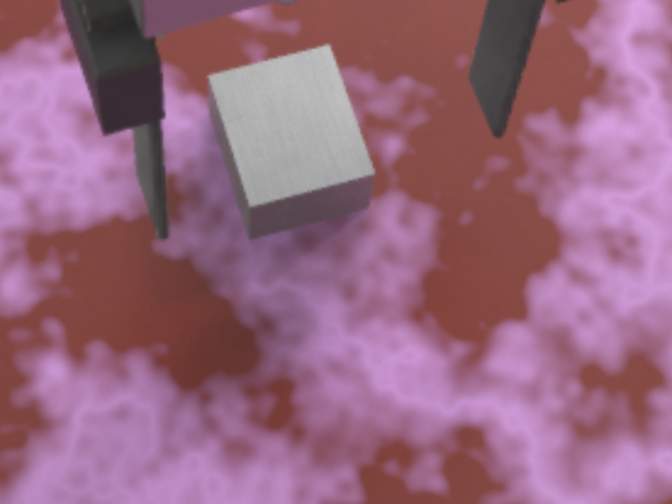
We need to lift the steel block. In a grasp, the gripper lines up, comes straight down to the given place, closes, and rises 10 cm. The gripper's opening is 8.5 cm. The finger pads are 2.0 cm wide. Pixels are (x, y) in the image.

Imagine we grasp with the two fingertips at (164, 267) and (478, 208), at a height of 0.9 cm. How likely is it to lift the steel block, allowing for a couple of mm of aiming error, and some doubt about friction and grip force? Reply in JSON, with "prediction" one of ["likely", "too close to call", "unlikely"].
{"prediction": "unlikely"}
